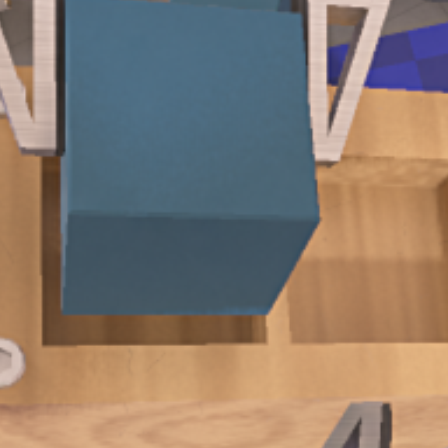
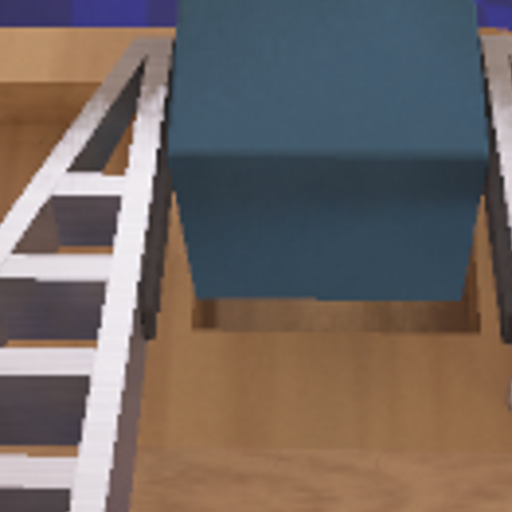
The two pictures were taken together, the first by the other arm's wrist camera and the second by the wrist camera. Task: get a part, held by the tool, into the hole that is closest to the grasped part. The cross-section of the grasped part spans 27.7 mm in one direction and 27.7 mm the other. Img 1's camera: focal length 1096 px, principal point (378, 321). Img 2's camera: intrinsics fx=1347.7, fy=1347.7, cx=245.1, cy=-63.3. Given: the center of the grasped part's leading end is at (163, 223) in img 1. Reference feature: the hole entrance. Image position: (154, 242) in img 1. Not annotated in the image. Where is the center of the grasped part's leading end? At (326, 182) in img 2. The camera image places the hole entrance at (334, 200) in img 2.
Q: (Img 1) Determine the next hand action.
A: It's lined up and straight, so push it straight in.
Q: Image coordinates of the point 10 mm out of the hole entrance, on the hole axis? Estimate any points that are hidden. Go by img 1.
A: (161, 213)
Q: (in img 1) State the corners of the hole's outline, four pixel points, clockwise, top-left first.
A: (40, 141), (253, 150), (267, 344), (41, 346)
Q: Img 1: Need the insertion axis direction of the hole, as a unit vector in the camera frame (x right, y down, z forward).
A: [-0.28, 0.33, 0.90]
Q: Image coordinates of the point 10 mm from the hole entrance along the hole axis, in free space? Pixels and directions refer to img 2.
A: (334, 158)
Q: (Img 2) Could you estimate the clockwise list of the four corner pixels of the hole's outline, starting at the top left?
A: (205, 83), (462, 83), (481, 334), (191, 330)
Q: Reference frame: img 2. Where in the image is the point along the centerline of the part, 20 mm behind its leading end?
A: (326, 89)
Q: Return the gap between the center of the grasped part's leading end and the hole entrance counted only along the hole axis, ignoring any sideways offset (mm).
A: 6
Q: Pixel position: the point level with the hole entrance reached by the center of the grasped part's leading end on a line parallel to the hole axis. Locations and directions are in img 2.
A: (327, 204)
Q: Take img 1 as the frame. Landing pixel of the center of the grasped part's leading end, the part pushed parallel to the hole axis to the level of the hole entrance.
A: (159, 239)
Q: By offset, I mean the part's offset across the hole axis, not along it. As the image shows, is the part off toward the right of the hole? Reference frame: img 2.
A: No
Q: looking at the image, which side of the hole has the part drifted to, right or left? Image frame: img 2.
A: left
